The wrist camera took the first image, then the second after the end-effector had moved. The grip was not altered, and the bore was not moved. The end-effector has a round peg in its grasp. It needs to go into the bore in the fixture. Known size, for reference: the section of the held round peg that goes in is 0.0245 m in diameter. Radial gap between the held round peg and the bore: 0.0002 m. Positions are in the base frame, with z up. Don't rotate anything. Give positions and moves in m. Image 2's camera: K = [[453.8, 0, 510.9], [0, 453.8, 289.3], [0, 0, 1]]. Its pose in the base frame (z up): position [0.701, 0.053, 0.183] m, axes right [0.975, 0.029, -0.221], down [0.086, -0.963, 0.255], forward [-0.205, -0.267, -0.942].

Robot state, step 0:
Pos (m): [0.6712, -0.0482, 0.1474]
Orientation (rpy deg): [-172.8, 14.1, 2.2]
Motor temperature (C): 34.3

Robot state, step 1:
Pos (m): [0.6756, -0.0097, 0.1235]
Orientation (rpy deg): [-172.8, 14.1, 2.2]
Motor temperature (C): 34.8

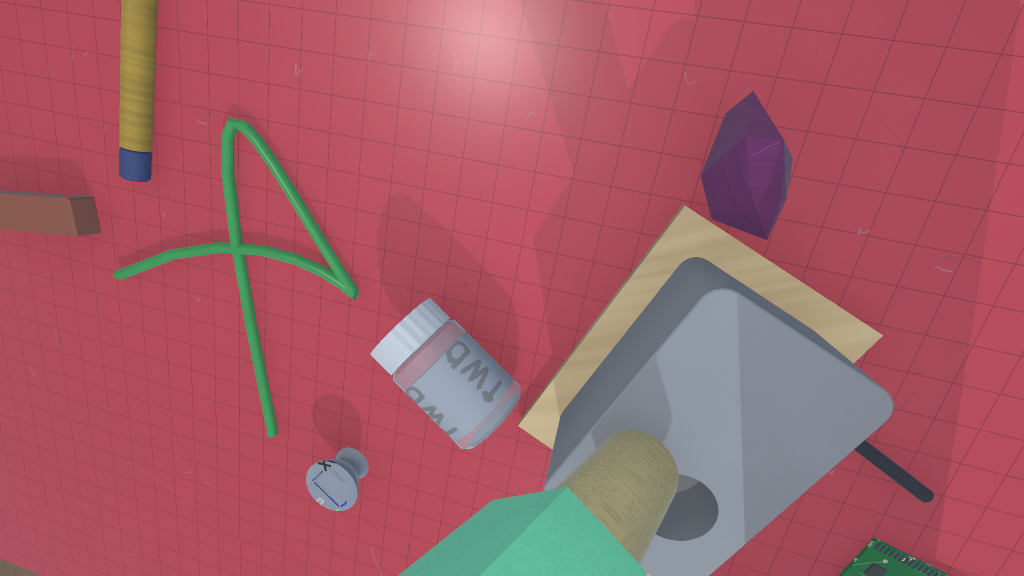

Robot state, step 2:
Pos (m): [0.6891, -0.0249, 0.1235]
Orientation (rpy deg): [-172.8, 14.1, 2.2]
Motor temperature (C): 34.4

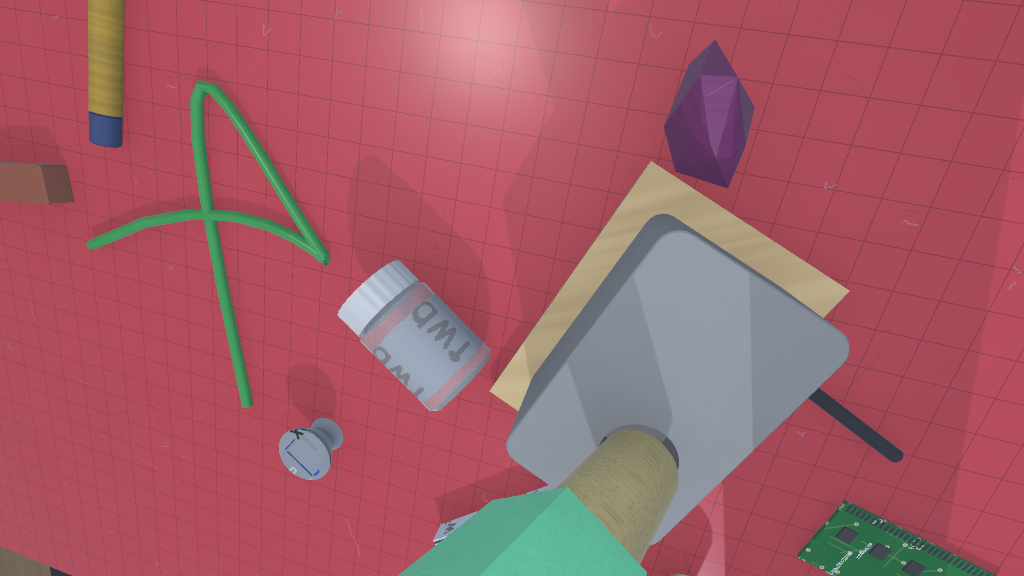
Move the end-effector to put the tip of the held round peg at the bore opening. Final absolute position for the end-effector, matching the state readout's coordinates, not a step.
[0.6889, -0.0250, 0.1195]
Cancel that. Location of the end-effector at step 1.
[0.6756, -0.0097, 0.1235]
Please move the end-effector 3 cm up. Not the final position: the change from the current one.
[0.0000, 0.0000, 0.0300]
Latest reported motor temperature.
34.4 C
